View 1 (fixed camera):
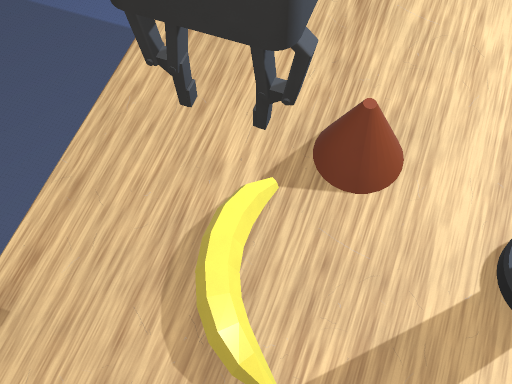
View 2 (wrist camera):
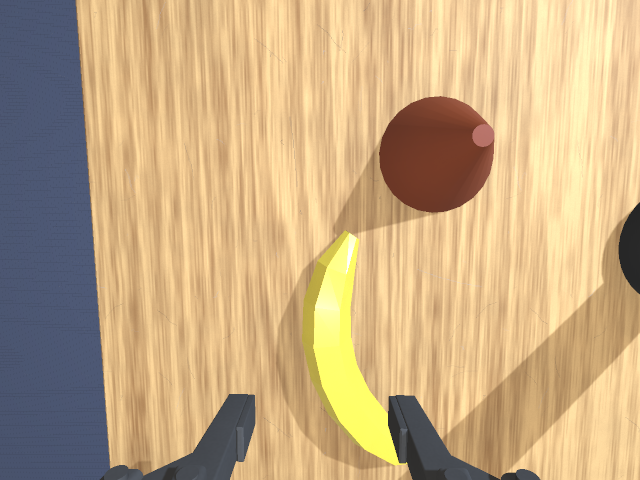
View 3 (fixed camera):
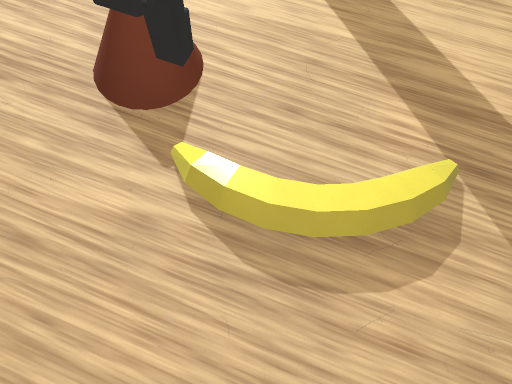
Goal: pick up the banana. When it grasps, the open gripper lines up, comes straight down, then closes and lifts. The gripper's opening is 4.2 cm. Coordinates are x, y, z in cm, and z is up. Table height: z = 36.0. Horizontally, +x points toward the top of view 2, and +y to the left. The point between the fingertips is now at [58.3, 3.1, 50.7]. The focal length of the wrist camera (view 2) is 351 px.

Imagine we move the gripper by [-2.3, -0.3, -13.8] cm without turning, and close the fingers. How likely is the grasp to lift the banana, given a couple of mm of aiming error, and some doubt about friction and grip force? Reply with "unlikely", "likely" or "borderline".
likely
